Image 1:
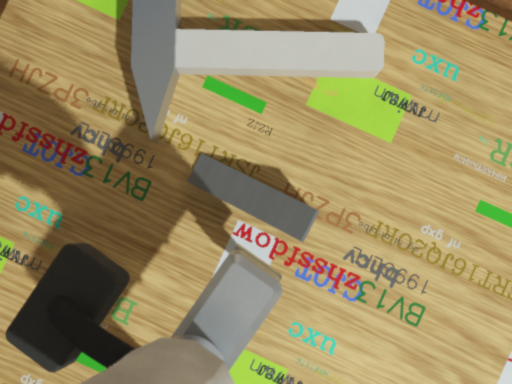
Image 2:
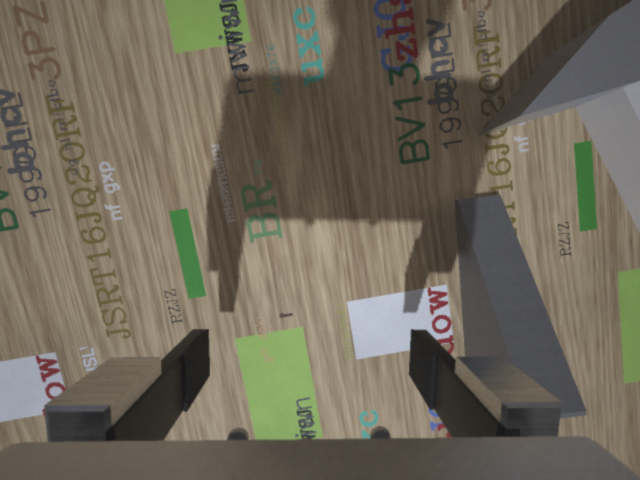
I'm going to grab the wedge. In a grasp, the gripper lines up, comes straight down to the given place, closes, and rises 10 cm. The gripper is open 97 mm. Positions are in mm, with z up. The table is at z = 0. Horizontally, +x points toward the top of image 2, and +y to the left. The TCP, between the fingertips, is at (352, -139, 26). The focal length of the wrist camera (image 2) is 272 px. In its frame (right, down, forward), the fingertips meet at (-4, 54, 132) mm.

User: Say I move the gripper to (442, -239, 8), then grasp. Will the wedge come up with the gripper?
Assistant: No.

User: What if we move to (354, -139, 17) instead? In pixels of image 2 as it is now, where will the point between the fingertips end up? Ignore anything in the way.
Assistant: (310, 338)

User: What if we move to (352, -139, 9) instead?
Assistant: (310, 335)
